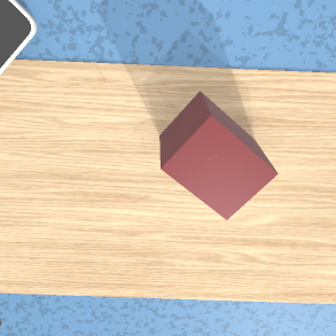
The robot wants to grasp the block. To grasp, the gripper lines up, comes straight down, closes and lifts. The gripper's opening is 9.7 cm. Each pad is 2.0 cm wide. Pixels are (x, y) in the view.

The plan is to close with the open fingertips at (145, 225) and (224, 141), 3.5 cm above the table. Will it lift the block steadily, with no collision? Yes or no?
No
